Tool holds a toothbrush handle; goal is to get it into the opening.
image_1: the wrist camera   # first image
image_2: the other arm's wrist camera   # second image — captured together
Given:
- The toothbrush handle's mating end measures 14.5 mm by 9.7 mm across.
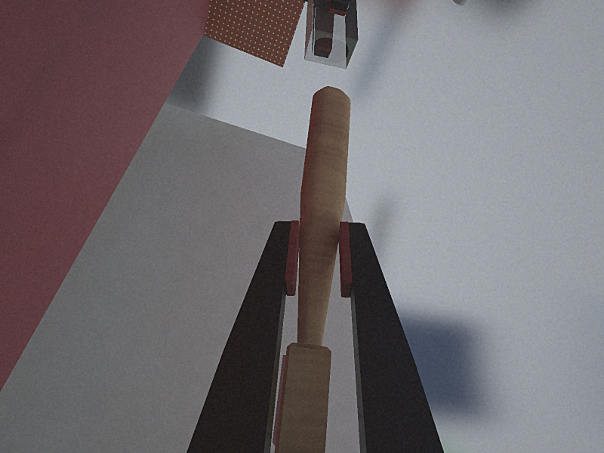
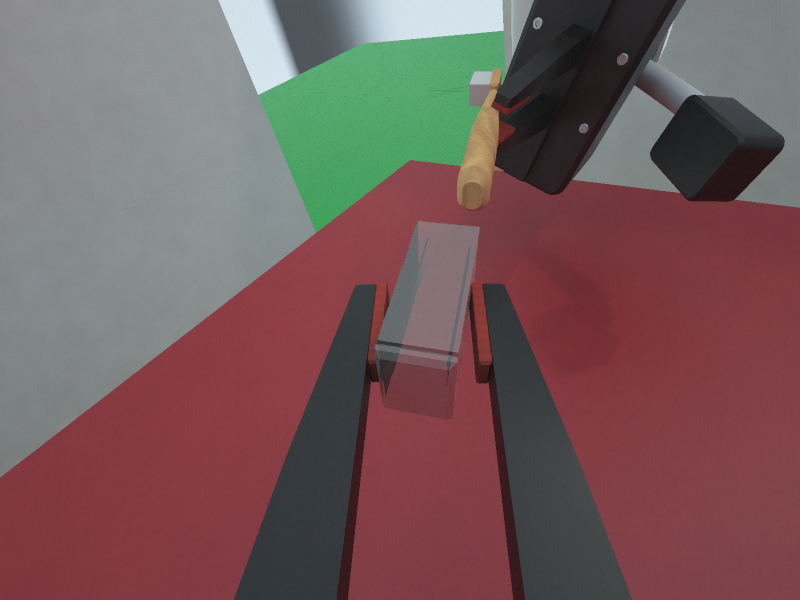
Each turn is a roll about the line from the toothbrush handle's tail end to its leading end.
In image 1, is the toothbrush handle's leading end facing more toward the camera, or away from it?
away

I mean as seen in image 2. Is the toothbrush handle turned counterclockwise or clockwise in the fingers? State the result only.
counterclockwise

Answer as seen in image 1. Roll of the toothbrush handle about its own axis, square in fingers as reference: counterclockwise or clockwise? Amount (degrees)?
clockwise, 17 degrees

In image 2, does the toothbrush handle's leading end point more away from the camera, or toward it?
toward

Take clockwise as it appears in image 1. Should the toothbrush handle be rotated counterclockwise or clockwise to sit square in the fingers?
counterclockwise

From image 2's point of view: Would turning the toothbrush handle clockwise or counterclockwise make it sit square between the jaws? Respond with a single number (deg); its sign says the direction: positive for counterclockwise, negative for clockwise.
-17
